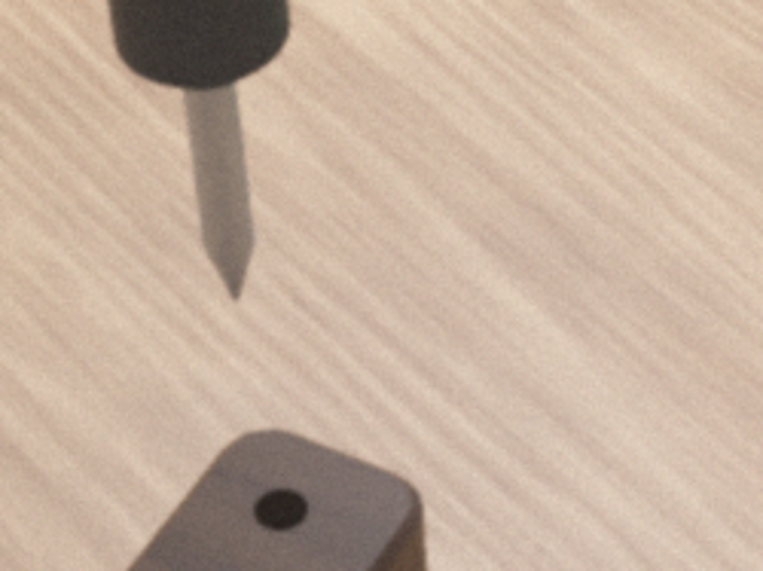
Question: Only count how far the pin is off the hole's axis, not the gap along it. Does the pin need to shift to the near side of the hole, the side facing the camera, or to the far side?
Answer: near
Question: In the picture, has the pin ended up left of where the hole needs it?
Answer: Yes
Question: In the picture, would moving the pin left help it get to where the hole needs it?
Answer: No
